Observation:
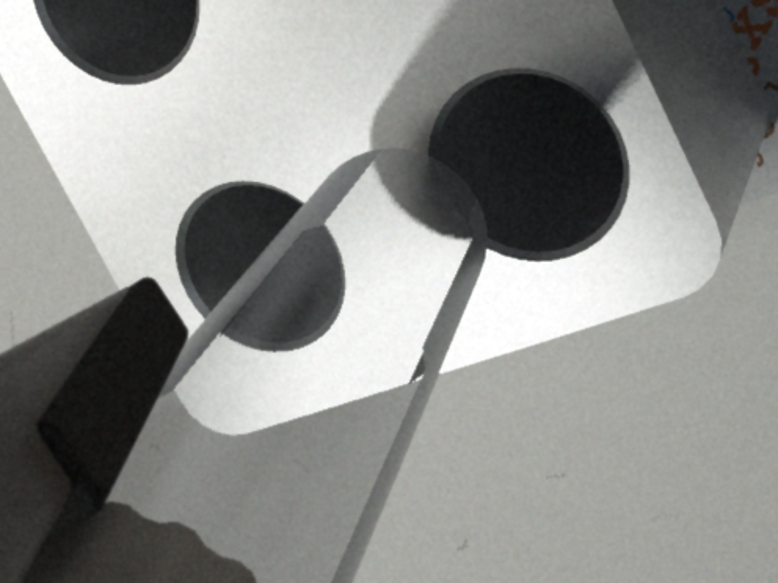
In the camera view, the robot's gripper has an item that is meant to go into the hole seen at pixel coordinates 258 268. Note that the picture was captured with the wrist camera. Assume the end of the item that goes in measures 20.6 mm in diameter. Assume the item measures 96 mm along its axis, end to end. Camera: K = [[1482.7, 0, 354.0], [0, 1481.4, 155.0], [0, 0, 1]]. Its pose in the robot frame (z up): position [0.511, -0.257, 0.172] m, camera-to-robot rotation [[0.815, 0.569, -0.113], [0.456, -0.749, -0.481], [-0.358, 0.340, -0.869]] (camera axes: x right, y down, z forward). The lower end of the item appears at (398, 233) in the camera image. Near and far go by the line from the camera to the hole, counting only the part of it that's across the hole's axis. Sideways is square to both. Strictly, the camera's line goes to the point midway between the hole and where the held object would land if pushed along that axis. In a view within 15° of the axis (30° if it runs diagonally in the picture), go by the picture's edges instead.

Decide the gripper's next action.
Swing the item's tail end 3° left and 9° away from the camera, pivoting on its leading end. Move the item 9.3 mm left and 22.7 mm away from the camera. Then push it straight in.
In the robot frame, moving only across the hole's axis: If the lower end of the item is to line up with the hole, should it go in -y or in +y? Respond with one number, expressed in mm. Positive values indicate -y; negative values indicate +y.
20.8
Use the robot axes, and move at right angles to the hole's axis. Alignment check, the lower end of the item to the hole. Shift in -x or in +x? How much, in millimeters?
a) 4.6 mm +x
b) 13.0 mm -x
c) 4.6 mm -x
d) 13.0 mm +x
b
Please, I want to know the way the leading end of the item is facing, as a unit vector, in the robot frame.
[-0.08, -0.15, -0.99]
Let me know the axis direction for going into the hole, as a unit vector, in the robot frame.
[0.00, 0.00, -1.00]
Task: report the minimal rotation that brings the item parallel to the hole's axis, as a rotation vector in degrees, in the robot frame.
[9, -4, 0]
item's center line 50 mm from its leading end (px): (279, 426)
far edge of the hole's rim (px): (212, 318)
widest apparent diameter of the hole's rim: 172 px
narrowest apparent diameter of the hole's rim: 141 px
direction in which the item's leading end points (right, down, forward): [0.22, -0.26, 0.94]
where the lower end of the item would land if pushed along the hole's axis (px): (422, 206)
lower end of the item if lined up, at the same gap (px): (229, 296)
